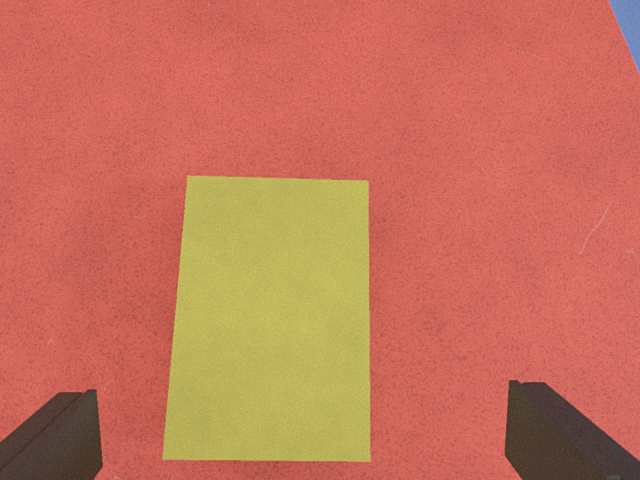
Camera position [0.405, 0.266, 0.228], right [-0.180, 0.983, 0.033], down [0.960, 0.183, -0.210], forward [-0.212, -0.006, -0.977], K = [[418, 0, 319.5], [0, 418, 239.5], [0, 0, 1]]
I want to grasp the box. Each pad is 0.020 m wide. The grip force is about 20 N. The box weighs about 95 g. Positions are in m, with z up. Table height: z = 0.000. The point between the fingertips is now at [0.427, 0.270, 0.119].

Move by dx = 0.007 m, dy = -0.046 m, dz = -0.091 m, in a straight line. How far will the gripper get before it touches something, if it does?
About 0.092 m
